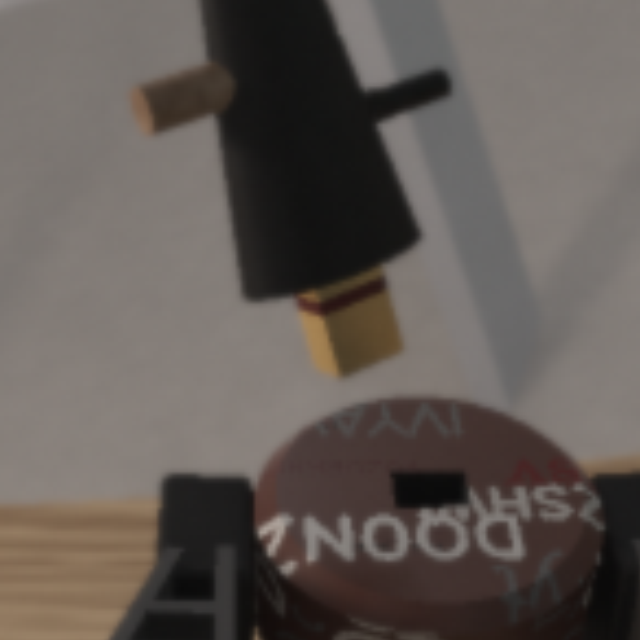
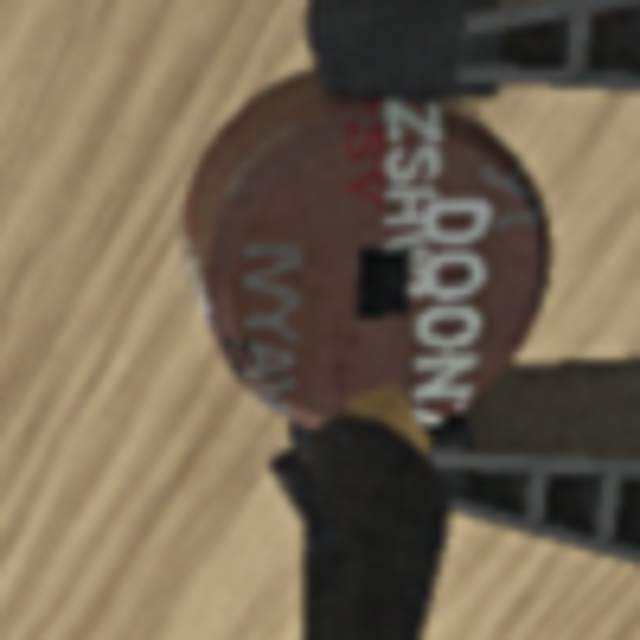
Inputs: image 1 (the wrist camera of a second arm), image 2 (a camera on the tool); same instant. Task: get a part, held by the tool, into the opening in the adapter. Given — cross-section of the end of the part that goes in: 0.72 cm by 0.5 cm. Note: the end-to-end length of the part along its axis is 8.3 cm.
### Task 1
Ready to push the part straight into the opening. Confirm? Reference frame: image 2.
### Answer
No. Tilt the part's tail end 18 degrees right and 16 degrees toward the top of the picture, pivoting on its tip. Turn it 28 degrees clockwise, as seen from its tail end. Move the part 2.8 mm right and 7.4 mm toward the top of the picture. Then guide it straight in.
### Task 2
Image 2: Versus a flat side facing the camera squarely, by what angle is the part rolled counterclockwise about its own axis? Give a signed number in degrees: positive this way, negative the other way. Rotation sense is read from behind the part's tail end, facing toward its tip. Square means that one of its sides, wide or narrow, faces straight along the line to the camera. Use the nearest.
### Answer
28
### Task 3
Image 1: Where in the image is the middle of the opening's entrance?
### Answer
(430,489)
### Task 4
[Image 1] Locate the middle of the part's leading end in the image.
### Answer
(360,361)
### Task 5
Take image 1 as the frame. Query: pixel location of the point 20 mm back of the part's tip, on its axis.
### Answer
(304,158)
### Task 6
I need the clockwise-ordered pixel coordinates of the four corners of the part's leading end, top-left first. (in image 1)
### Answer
(315,370), (379,342), (406,351), (340,380)
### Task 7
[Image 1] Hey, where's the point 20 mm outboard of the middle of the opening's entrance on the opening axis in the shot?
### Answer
(449,324)
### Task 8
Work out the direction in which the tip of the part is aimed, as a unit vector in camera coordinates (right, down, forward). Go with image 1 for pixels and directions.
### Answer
[0.25, 0.96, 0.13]
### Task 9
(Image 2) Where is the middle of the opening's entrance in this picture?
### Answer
(383,282)
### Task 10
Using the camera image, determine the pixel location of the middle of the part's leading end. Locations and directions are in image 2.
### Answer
(389,417)
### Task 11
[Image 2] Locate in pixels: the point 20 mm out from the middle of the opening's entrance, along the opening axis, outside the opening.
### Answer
(441,367)
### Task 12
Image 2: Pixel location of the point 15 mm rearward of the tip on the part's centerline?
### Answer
(373,533)
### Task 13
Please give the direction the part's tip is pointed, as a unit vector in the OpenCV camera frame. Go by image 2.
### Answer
[0.16, -0.58, 0.80]
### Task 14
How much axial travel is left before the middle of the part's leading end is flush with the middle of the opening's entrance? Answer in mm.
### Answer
13.8 mm
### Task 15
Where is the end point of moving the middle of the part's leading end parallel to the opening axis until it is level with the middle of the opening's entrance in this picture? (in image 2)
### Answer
(353,355)
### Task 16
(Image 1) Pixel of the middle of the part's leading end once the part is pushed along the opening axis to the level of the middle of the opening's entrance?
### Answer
(352,472)
